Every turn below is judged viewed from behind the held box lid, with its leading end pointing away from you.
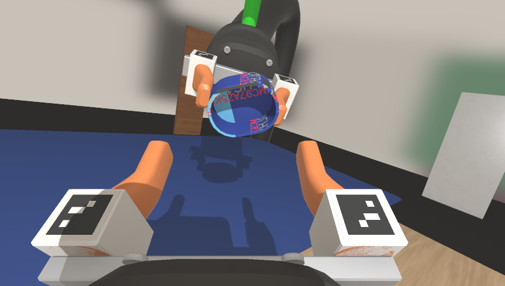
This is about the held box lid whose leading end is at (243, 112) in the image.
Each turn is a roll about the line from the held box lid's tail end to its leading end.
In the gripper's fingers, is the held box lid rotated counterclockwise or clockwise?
Clockwise
